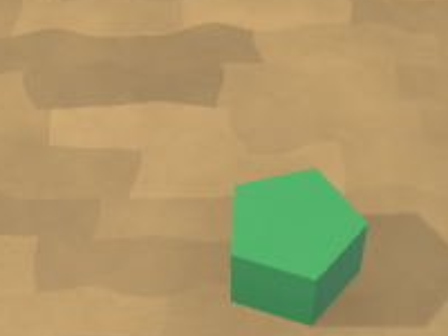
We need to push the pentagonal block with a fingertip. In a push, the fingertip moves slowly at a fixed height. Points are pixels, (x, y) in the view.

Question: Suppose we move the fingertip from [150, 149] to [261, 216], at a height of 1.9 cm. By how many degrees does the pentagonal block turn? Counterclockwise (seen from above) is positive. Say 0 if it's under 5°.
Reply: 0
